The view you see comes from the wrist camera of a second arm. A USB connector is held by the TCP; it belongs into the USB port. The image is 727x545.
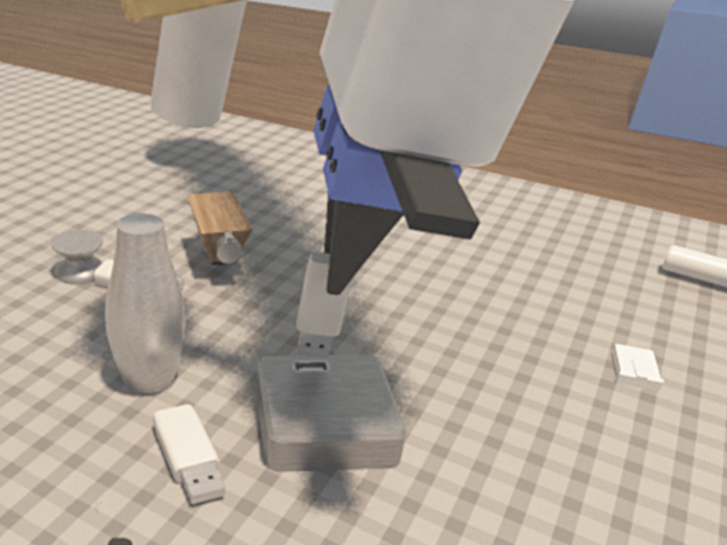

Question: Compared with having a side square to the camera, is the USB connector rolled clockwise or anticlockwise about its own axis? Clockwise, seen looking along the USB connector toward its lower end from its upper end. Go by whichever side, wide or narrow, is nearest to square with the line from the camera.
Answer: Anticlockwise
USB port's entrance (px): (311, 366)
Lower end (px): (312, 353)
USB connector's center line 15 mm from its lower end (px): (319, 322)
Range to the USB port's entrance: 28.0 cm
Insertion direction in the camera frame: [-0.02, 0.82, 0.57]
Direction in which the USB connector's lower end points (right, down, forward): [-0.10, 0.81, 0.58]
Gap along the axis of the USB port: 6.2 mm
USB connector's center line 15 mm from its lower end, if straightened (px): (315, 321)
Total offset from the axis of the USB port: 0.1 mm
